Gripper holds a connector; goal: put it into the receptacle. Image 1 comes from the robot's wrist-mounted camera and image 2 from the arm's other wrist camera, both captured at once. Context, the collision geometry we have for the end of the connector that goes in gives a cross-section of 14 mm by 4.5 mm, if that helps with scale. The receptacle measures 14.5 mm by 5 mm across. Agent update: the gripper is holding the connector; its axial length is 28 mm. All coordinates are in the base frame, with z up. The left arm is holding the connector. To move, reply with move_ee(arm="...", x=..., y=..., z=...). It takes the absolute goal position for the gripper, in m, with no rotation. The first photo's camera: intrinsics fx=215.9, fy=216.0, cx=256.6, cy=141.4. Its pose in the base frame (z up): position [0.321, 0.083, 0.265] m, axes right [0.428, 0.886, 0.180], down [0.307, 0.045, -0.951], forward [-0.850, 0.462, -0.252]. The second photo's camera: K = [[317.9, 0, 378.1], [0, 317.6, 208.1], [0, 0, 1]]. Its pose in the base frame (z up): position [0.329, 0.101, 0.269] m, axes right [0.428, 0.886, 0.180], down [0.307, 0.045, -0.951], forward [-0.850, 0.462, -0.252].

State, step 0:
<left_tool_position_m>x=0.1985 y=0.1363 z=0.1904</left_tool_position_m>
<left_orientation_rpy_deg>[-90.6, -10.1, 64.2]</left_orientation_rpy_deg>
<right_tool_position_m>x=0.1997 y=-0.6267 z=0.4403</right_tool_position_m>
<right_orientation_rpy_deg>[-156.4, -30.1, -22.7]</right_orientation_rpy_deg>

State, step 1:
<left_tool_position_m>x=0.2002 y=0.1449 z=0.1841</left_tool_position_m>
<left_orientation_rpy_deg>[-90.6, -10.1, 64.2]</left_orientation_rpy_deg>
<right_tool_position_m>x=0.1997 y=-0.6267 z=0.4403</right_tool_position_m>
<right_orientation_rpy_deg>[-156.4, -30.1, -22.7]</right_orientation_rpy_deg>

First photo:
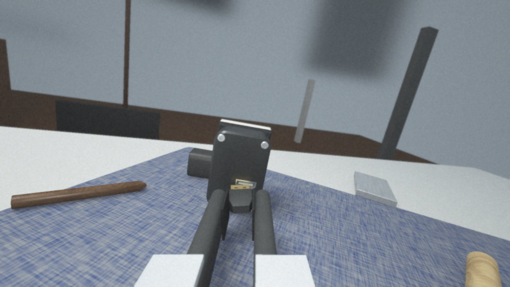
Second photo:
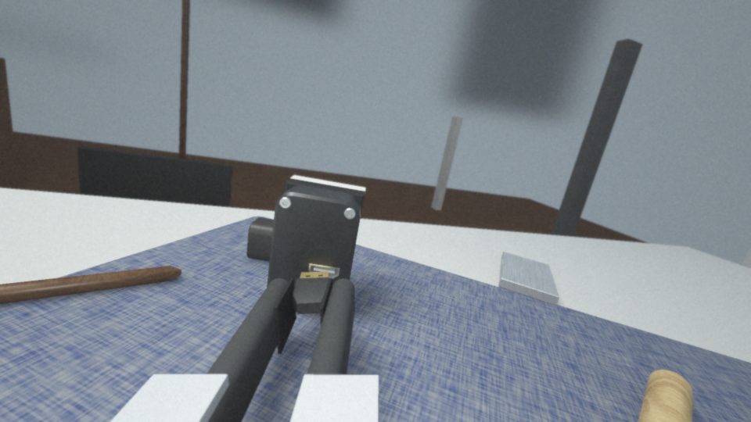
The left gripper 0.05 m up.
move_ee(arm="left", x=0.2002, y=0.1449, z=0.2341)
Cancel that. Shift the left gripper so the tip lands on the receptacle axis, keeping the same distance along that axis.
move_ee(arm="left", x=0.2018, y=0.1485, z=0.1858)
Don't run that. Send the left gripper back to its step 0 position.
move_ee(arm="left", x=0.1985, y=0.1363, z=0.1904)
